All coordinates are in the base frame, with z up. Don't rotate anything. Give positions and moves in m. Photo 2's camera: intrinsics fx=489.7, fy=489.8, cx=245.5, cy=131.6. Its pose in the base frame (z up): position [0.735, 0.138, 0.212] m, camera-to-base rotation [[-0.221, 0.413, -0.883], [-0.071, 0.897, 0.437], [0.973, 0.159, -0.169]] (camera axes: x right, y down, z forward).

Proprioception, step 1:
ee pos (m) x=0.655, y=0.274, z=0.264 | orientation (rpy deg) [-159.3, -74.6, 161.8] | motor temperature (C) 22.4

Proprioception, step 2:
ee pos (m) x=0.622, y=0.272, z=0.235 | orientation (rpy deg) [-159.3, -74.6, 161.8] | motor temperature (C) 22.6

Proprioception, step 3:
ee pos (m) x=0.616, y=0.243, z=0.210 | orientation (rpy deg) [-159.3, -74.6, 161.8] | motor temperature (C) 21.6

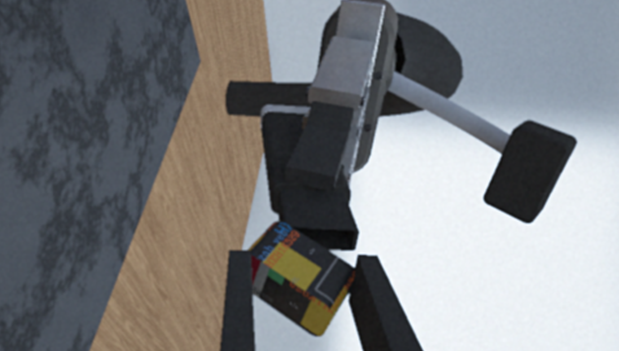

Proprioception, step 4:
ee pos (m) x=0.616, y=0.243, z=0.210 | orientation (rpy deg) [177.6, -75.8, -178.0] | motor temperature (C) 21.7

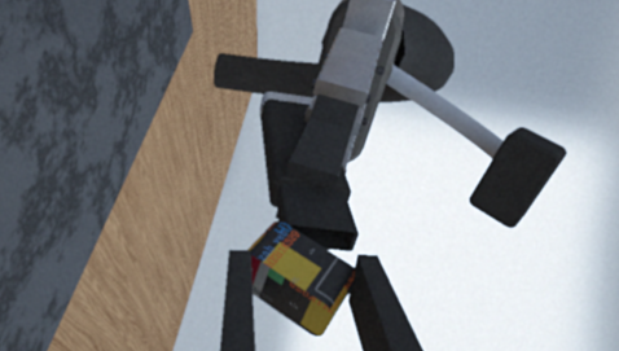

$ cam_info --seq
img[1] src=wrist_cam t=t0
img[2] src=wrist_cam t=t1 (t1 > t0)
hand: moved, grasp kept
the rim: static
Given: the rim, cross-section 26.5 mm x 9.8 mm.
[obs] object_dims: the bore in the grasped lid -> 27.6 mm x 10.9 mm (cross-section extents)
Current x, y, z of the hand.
x=0.616, y=0.243, z=0.210
